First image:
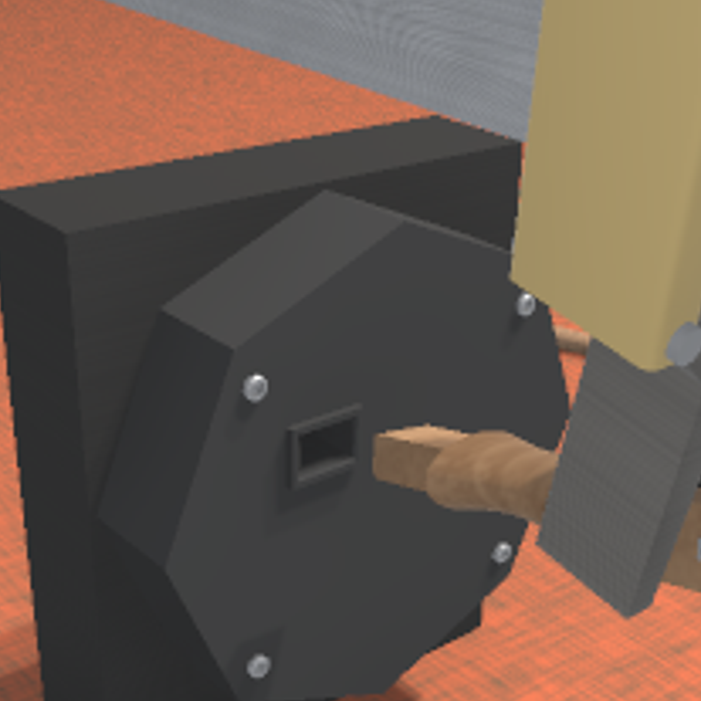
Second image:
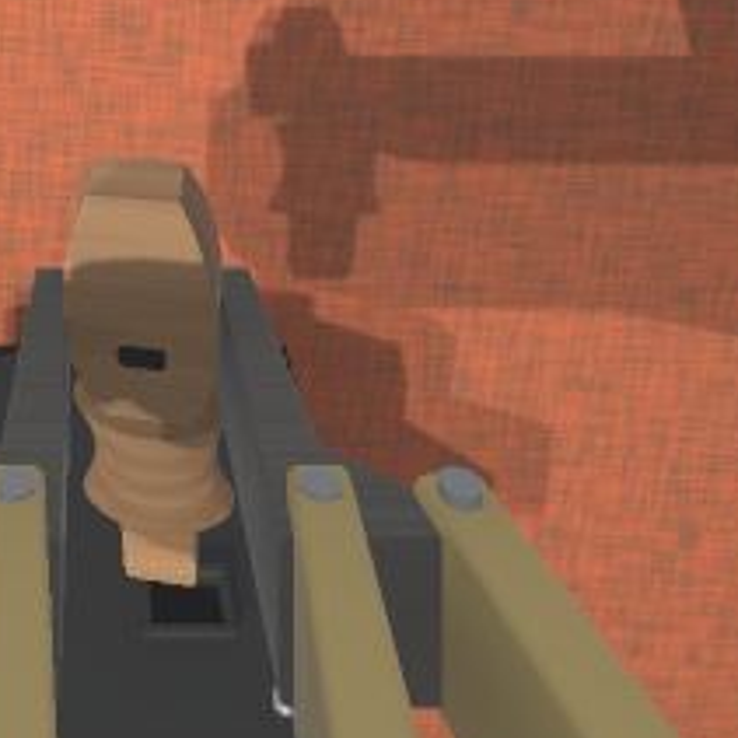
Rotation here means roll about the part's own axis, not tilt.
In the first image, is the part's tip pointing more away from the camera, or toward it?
Away
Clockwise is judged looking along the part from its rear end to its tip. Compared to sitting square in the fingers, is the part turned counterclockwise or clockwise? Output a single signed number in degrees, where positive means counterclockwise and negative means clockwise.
-10
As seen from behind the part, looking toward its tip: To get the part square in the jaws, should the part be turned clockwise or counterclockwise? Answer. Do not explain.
Counterclockwise
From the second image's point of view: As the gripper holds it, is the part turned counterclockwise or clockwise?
Clockwise
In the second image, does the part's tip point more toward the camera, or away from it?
Away
